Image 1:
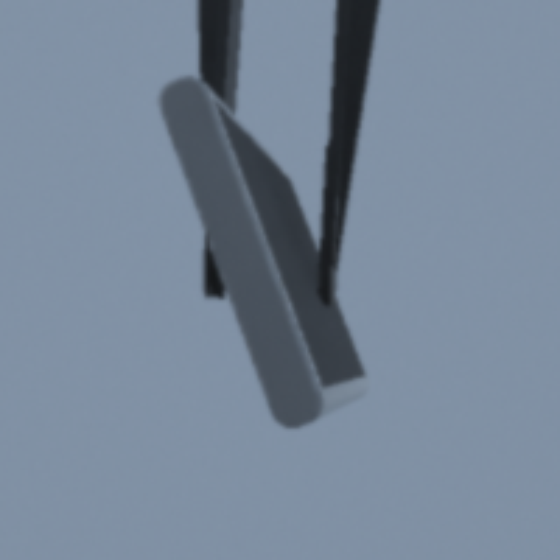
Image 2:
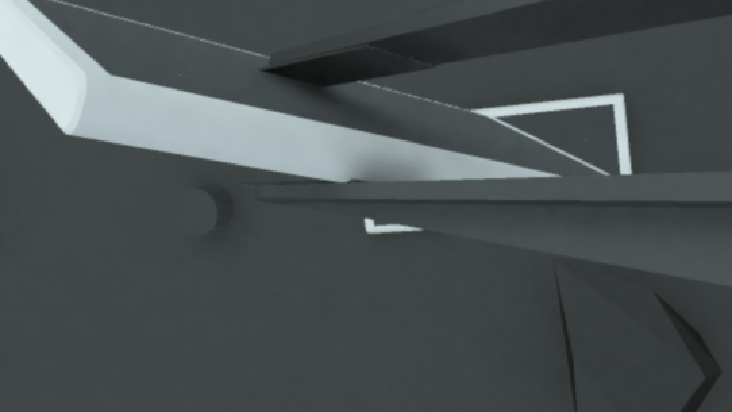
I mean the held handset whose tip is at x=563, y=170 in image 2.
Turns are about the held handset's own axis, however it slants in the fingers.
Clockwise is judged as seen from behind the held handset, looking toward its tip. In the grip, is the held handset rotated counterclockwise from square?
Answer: No
